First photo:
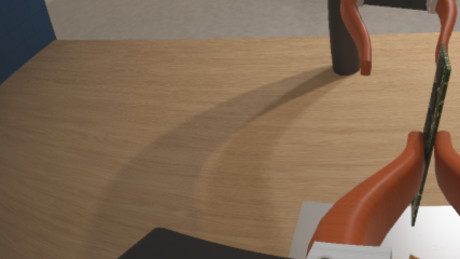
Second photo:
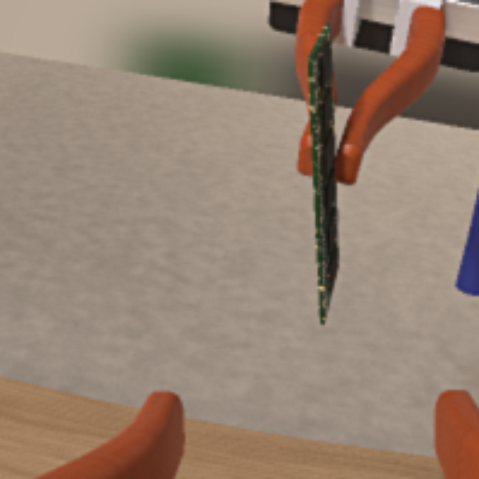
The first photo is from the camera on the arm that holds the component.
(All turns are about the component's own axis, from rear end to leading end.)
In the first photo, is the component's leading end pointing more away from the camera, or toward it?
away
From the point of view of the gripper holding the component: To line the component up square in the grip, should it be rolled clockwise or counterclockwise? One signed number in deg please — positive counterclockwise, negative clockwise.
11
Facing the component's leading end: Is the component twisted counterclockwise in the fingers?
yes
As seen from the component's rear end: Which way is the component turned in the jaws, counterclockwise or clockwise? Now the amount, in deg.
clockwise, 11°
